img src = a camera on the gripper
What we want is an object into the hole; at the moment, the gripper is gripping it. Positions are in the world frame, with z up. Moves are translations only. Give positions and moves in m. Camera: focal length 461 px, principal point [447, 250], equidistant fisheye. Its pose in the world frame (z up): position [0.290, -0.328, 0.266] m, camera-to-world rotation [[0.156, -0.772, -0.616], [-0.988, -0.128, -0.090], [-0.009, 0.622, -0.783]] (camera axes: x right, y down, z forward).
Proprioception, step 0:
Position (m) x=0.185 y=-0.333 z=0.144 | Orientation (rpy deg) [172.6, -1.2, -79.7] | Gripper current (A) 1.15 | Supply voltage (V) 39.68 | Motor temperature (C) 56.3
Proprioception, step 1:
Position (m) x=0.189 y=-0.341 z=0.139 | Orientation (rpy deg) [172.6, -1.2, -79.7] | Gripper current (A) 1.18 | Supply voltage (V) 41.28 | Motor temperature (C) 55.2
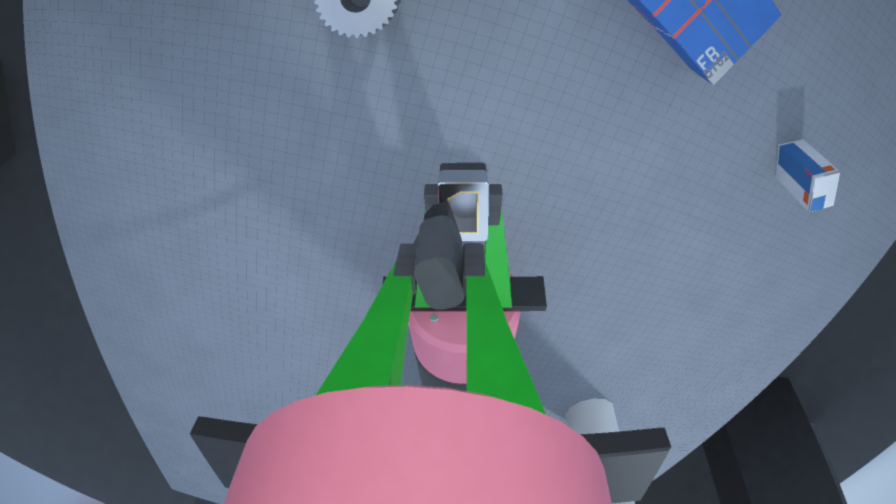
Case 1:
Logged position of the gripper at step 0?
x=0.185 y=-0.333 z=0.144
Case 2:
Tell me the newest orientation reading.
[172.6, -1.2, -79.7]
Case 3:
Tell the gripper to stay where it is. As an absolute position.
x=0.189 y=-0.341 z=0.139
